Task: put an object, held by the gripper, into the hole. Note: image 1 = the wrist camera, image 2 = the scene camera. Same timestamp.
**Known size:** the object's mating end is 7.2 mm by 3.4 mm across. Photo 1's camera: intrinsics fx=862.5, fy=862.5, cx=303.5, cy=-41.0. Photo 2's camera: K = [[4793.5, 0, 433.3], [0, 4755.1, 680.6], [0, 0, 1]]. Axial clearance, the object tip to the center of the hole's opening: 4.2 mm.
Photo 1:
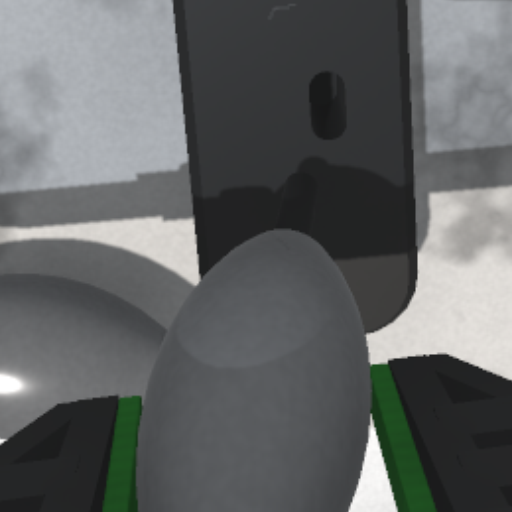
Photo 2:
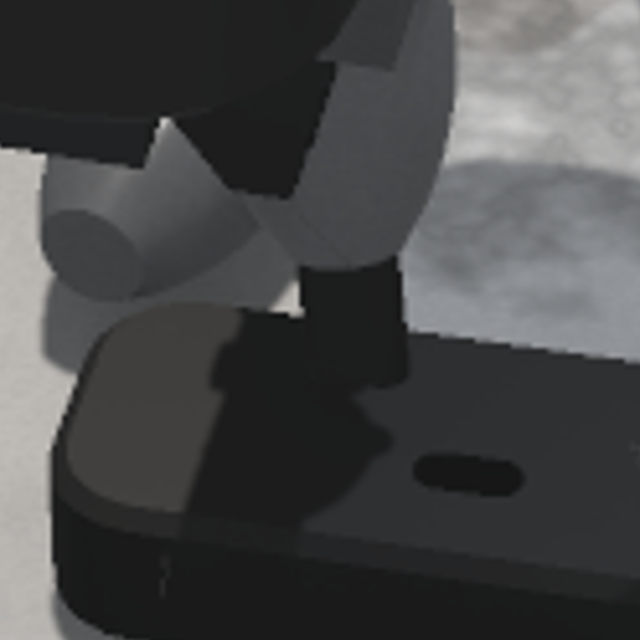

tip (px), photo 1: [299, 200]
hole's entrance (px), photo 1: [328, 106]
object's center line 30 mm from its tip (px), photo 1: [246, 463]
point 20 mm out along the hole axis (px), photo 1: [350, 195]
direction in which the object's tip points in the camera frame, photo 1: [0.12, -0.35, 0.93]
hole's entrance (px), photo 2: [468, 474]
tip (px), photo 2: [359, 374]
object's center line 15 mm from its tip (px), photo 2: [338, 173]
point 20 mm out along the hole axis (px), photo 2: [475, 242]
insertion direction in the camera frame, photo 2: [-0.02, 0.72, 0.70]
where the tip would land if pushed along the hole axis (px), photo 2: [359, 421]
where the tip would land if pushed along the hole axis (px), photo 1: [297, 181]

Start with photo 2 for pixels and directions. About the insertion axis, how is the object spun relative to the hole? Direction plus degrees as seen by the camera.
CW 10°

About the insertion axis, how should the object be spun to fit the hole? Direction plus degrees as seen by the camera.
CCW 10°

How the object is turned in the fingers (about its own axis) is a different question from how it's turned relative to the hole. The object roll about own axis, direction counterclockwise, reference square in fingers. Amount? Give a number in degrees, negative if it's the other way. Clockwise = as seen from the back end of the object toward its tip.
-9

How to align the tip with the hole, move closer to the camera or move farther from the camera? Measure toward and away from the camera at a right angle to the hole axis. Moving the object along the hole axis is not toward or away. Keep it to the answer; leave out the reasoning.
closer

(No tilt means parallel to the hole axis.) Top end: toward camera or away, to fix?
toward

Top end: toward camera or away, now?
away

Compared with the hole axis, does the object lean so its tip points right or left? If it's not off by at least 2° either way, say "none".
right
